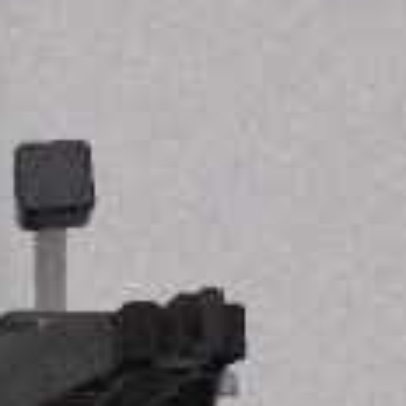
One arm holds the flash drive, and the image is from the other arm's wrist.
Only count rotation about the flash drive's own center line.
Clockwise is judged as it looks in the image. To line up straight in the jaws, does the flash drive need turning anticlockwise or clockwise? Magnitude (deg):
Anticlockwise, 5 degrees
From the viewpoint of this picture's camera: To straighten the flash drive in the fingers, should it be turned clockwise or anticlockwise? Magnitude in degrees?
Anticlockwise, 5 degrees
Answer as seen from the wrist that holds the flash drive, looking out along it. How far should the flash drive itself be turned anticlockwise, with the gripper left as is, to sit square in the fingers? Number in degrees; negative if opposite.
-5
